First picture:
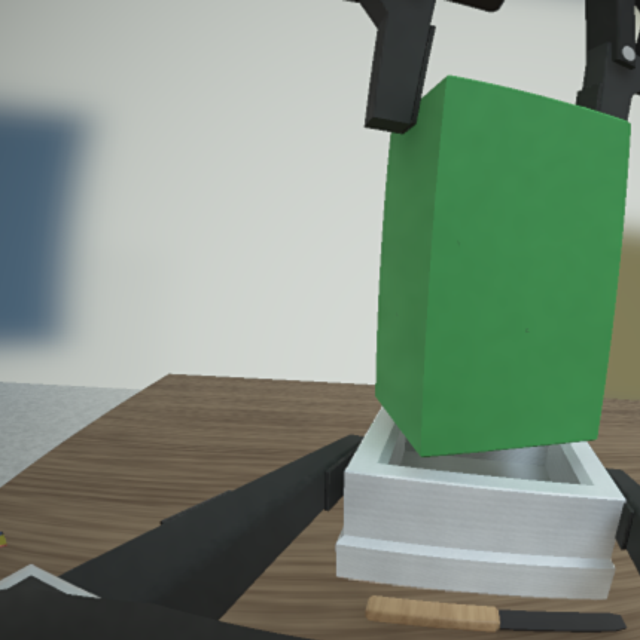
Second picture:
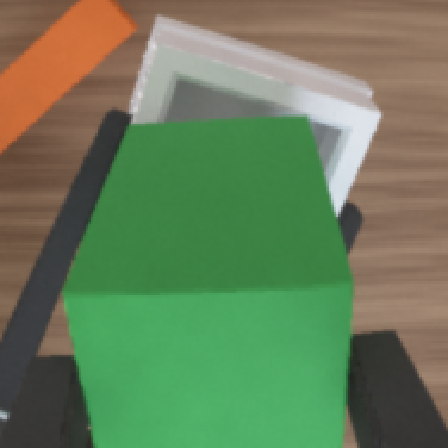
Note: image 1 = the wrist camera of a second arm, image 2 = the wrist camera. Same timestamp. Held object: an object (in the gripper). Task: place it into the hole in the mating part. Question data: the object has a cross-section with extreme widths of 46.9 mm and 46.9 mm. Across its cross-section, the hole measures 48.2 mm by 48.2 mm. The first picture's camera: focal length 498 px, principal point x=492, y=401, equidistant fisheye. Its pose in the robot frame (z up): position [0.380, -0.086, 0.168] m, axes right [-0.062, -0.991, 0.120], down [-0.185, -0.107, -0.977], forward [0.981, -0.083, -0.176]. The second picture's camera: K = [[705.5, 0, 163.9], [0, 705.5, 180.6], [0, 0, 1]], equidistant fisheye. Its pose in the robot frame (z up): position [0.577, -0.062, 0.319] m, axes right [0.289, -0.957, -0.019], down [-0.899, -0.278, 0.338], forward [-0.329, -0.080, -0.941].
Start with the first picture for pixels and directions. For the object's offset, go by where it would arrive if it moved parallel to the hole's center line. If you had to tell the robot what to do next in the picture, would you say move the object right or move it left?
I'd say move it right.
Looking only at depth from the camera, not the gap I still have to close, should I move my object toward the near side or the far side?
Toward the far side.
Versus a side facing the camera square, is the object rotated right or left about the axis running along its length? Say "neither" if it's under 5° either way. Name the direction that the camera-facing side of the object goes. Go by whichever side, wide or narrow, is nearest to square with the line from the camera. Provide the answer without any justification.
right
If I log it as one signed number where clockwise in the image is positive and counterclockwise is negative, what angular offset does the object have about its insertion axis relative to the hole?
-21.9°
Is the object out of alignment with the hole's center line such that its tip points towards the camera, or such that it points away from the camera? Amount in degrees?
away, 1.4°
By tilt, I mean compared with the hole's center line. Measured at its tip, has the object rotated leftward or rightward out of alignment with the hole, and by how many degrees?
Rightward, 3.1°
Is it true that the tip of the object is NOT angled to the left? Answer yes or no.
yes
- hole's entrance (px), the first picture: x=483, y=438
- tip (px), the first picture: x=477, y=418
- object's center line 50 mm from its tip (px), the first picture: x=492, y=232
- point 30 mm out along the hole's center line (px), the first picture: x=498, y=334
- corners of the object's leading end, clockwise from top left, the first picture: x=377, y=398, x=513, y=392, x=593, y=440, x=422, y=457
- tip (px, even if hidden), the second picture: x=223, y=199
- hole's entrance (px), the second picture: x=234, y=183
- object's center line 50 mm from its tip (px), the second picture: x=218, y=302
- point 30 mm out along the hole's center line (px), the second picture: x=241, y=235
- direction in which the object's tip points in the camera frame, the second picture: [0.09, -0.41, 0.91]
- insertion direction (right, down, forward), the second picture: [0.03, -0.41, 0.91]
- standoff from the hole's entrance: 7 mm
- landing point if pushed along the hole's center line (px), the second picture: x=222, y=189
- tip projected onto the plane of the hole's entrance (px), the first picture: x=474, y=440
